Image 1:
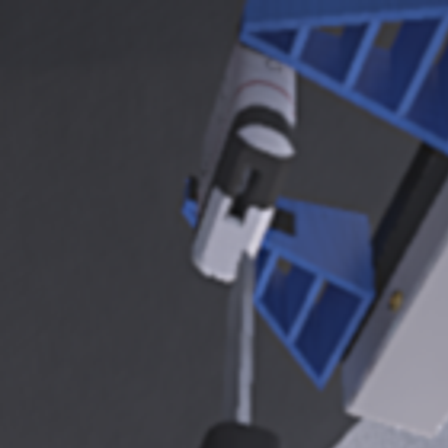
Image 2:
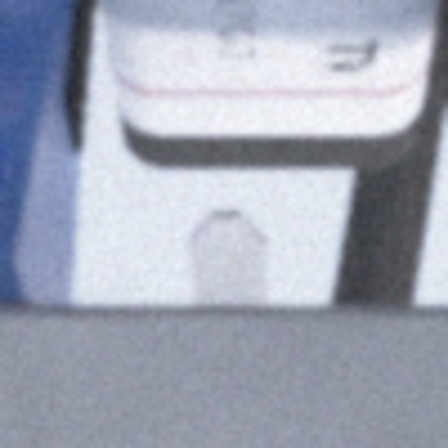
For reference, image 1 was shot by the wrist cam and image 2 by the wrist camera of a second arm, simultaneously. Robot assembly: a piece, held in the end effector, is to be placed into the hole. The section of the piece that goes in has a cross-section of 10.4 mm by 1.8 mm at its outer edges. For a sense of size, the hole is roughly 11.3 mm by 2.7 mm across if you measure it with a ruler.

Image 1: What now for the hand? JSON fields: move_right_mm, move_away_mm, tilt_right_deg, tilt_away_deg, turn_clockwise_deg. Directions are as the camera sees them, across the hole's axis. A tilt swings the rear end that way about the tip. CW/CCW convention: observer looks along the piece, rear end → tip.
{"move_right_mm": -0.6, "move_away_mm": 1.5, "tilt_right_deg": -1, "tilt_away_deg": 0, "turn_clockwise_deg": 2}
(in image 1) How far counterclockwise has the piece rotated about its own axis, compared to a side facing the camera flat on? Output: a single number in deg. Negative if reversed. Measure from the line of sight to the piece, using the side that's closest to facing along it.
-17
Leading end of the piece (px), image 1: (242, 256)
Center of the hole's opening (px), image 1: (243, 196)
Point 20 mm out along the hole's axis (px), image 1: (239, 256)
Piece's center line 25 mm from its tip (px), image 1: (238, 342)
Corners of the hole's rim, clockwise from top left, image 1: (246, 168), (259, 173), (239, 223), (227, 218)
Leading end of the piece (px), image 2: (226, 214)
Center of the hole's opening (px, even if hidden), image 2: (235, 124)
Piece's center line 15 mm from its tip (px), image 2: (229, 265)
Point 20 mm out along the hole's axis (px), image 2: (238, 205)
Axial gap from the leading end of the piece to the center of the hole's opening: 2.2 cm
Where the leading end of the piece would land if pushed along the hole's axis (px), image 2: (221, 125)
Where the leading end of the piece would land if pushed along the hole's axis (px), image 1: (246, 189)
